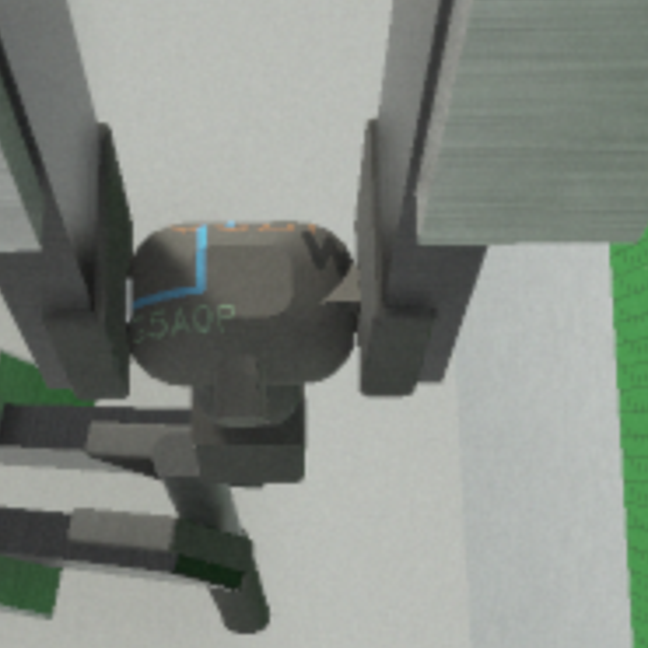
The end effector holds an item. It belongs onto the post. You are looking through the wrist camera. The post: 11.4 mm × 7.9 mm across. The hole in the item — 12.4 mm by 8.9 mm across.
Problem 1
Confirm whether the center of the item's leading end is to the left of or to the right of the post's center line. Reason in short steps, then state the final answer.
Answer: Leading end at x=251, y=443, post at x=185, y=454
Gap along the axis ≈ 3.6 mm
Pushed straight on, it lands at x=252, y=449
Its miss has a component of 66.1 px right
Scale that way ≈ 5.93 px/mm
Offset = 66.1 / 5.93 = 11.1 mm
Answer: right
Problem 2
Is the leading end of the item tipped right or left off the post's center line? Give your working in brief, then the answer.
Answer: Leading end at x=251, y=443
50 mm back along its center line: x=244, y=338
If it were straight, that would be at x=229, y=337
The difference has a component of 13.9 px right
At about 7.54 px/mm, that's 13.9 / 7.54 = 1.8 mm
Its rear end leans asin(1.8 / 50) = 2° that way, so its leading end points left
Answer: left
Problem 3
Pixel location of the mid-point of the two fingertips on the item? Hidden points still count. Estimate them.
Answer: x=244, y=307
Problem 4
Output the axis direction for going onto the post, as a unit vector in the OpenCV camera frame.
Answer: [0.06, 0.31, 0.95]
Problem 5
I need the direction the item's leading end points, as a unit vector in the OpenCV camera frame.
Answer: [0.02, 0.31, 0.95]
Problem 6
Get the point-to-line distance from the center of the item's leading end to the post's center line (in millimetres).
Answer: 11.4 mm
